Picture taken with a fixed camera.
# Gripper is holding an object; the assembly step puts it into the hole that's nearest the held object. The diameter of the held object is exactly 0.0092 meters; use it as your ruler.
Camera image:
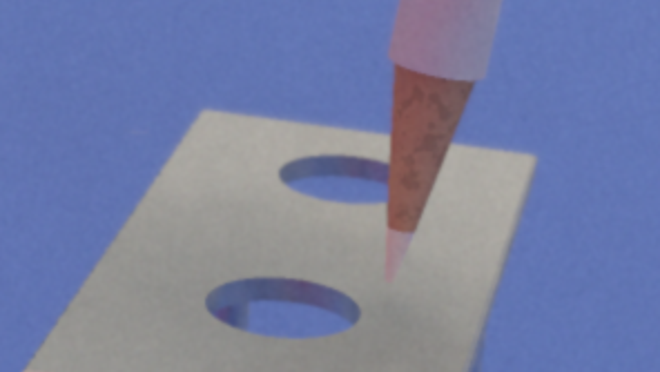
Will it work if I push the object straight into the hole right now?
Not yet. Tilt the object's rear end 6.5° to the left and 5.4° toward the viewer, pivoting on its bottom. Shift the object 9.6 mm to the left and 4.4 mm toward the viewer. Then push it straight in.
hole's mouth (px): (283, 307)
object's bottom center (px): (389, 281)
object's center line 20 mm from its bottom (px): (433, 77)
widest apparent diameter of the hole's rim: 156 px
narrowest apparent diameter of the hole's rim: 60 px
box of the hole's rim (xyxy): [205, 277, 360, 338]
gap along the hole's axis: 1.7 mm
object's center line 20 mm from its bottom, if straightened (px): (409, 79)
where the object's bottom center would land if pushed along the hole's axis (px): (387, 298)
